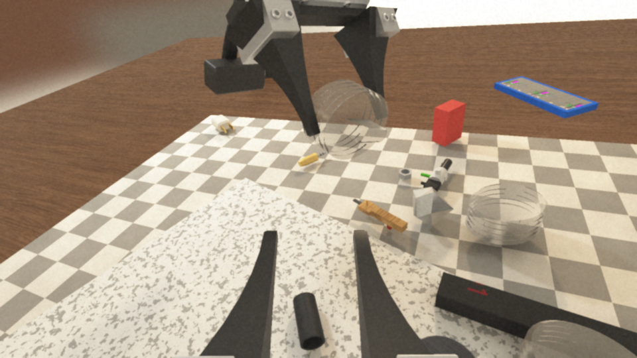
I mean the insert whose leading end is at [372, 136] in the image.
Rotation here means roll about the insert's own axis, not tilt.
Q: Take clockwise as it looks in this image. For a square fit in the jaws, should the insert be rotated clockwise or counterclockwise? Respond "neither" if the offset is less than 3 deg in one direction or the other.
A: counterclockwise

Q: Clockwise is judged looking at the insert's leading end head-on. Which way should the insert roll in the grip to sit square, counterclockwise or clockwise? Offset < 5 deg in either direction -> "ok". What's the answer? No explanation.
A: counterclockwise

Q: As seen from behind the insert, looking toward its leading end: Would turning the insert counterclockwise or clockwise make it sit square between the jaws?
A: clockwise
